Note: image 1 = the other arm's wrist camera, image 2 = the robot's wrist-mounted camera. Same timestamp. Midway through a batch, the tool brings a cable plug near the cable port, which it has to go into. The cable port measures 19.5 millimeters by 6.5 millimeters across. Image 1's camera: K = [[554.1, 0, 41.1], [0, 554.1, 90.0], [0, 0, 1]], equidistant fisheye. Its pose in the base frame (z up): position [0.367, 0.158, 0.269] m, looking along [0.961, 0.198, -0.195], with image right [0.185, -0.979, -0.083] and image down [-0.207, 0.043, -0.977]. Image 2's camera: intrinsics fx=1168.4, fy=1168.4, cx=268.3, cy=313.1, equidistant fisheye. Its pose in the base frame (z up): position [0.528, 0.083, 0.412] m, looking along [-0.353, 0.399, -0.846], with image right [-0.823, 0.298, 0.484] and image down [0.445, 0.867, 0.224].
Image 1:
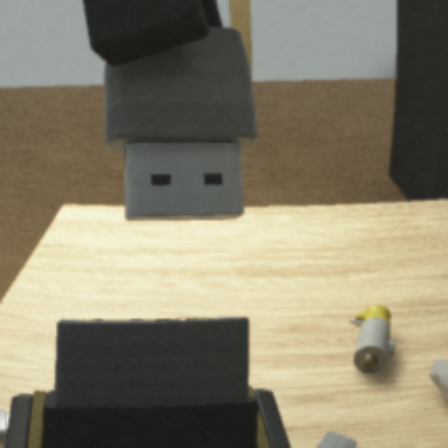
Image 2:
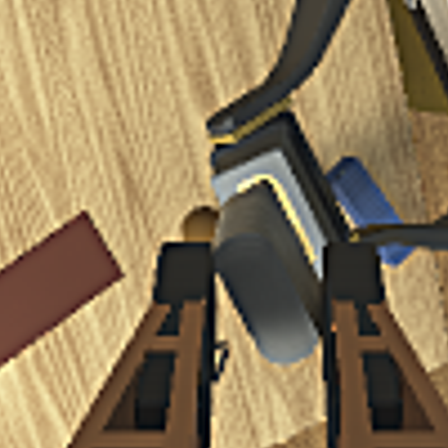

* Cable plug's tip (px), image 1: (184, 218)
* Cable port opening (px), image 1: (149, 319)
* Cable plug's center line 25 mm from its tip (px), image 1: (177, 71)
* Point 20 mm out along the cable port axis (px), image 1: (149, 196)
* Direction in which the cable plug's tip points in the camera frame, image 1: [-0.03, 0.93, -0.38]
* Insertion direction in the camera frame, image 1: [-0.04, 0.93, -0.38]
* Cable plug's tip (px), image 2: (276, 226)
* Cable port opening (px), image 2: (276, 226)
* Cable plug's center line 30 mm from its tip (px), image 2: (266, 297)
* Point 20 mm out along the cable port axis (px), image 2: (269, 267)
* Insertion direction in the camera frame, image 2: [0.06, -0.43, 0.90]
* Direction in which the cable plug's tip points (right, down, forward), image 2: [0.06, -0.44, 0.90]
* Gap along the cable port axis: 0.0157 m
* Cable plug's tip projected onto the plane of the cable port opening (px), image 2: (281, 197)
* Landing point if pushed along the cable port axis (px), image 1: (185, 319)
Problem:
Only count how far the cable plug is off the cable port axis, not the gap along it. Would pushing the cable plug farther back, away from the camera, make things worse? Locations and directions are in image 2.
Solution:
No
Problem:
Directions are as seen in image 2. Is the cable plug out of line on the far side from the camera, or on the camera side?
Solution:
On the camera side, 6.3 mm.
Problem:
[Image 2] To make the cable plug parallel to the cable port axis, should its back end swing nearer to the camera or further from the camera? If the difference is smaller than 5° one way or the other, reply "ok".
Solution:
ok
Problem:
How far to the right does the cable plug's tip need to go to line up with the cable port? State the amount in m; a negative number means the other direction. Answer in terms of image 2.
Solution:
-0.0001
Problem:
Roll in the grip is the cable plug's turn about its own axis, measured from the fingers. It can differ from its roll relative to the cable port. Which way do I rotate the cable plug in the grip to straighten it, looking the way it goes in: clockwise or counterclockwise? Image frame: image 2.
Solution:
clockwise
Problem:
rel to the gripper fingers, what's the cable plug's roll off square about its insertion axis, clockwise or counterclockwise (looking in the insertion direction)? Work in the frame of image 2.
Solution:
counterclockwise
